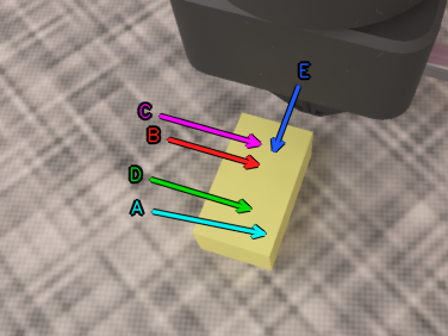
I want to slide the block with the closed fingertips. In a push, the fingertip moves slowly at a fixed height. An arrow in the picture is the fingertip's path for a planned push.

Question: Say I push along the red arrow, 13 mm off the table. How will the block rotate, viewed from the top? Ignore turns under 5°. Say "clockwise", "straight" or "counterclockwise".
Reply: clockwise
